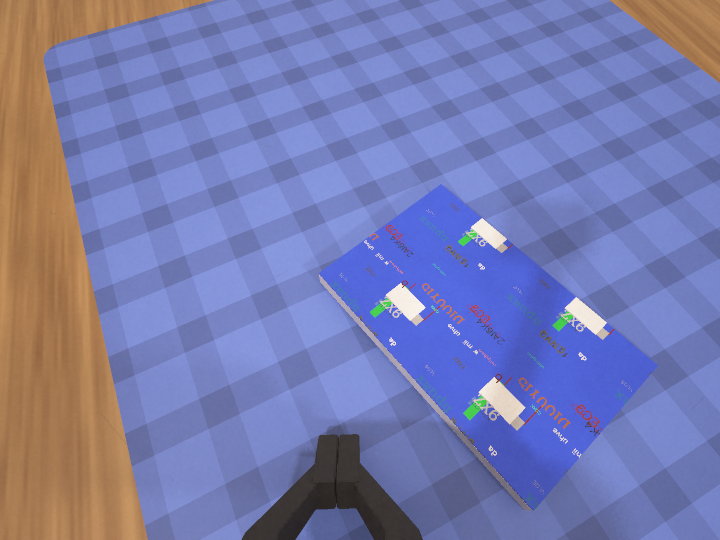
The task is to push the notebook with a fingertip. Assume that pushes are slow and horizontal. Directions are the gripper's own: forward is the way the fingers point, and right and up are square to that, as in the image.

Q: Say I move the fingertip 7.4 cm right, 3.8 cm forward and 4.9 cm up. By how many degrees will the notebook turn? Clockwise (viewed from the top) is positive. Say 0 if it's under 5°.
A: 0

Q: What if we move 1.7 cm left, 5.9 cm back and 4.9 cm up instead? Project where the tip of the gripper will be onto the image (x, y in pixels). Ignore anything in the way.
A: (266, 413)
